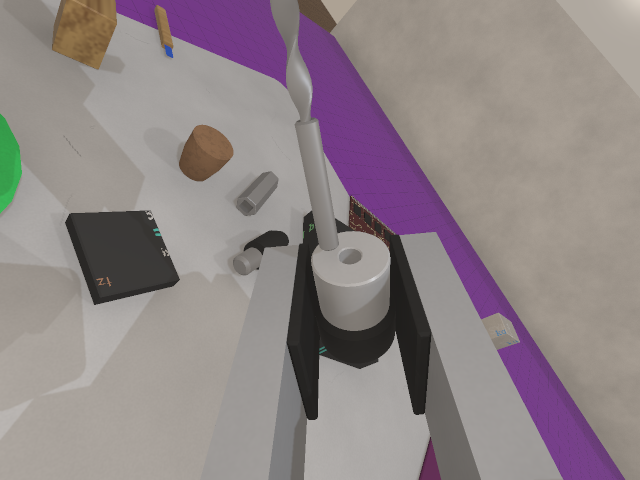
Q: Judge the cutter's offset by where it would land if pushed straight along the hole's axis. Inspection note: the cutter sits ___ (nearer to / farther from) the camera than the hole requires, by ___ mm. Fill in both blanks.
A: Farther from, 1 mm

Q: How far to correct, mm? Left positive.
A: -4 mm

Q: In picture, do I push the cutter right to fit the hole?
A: Yes

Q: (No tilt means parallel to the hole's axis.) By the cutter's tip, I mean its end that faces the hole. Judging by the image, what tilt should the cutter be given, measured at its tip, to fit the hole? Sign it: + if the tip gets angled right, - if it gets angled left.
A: -2°

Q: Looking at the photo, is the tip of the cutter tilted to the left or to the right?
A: To the right.

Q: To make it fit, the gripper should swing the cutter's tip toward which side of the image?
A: Left

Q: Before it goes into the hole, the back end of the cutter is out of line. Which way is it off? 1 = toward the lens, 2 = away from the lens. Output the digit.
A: 2

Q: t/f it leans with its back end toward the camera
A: false
